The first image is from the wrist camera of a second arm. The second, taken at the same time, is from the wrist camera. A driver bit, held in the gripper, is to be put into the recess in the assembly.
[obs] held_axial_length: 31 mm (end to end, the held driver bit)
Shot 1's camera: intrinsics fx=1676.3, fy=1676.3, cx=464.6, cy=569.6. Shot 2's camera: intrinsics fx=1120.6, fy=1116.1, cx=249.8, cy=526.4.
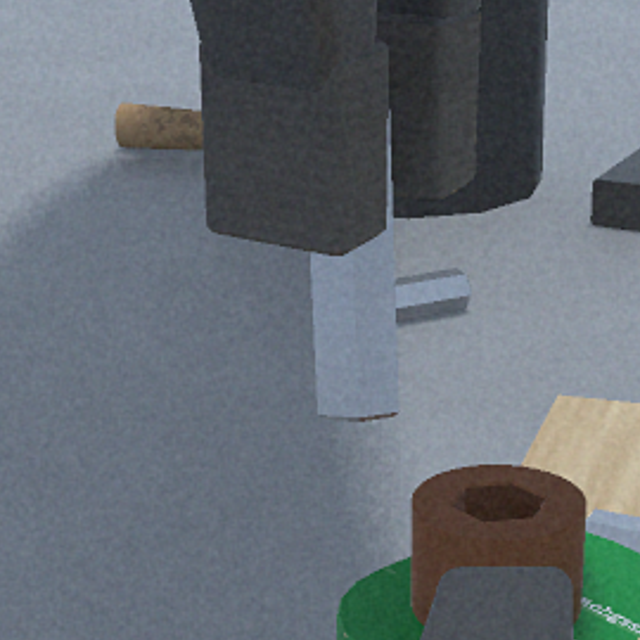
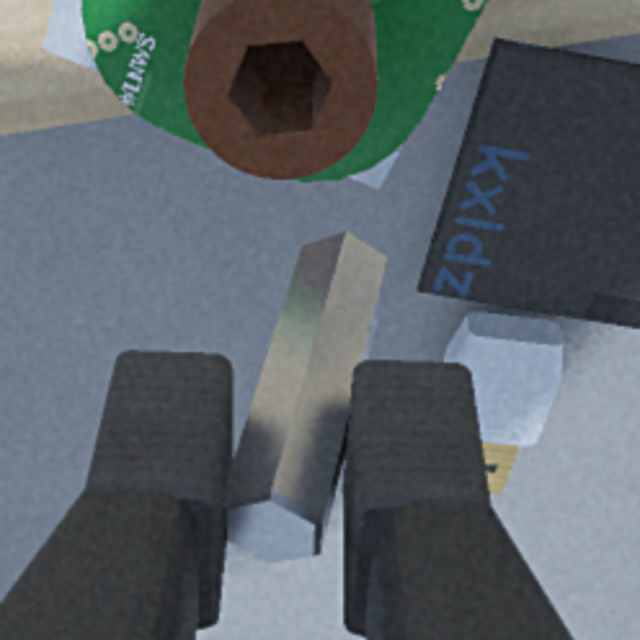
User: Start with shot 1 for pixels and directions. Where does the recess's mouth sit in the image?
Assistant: [499, 500]
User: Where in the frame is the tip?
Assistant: [358, 414]
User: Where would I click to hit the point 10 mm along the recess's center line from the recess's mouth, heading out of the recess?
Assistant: [501, 403]
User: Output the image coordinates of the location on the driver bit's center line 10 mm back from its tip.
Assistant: [354, 306]
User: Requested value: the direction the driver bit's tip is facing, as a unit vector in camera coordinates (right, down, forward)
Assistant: [0.02, 0.96, 0.28]
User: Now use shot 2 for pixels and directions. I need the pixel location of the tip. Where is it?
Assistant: [344, 267]
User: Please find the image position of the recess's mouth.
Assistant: [280, 90]
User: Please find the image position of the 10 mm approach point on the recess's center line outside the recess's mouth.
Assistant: [274, 145]
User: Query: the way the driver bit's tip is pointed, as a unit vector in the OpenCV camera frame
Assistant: [0.23, -0.77, 0.60]
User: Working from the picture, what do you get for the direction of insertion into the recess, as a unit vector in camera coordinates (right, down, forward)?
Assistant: [0.06, -0.71, 0.70]
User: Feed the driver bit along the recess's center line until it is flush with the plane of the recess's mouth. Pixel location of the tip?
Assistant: [344, 214]
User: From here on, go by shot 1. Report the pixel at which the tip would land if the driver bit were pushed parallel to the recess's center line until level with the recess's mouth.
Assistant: [360, 502]
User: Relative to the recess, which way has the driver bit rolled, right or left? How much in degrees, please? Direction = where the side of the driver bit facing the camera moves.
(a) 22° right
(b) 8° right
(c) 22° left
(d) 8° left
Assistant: a
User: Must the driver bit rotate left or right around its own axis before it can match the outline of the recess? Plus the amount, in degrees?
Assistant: 22° left
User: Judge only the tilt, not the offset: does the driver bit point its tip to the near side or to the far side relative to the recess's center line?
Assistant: near side
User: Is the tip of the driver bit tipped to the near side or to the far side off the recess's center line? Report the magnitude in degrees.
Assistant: 11° to the near side
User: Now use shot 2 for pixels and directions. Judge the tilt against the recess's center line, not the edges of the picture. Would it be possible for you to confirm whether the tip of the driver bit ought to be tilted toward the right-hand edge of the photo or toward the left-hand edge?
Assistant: It ought to be tilted toward the left-hand edge.
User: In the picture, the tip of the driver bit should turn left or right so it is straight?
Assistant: left
